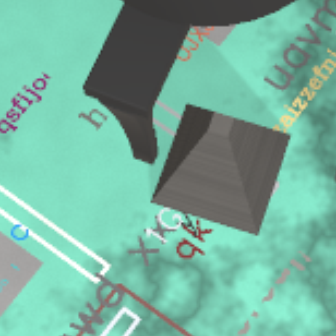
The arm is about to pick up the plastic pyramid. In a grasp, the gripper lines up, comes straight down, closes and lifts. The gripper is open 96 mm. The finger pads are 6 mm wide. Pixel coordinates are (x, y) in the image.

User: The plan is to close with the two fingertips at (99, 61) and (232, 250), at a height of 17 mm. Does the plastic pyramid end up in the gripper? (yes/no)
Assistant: no
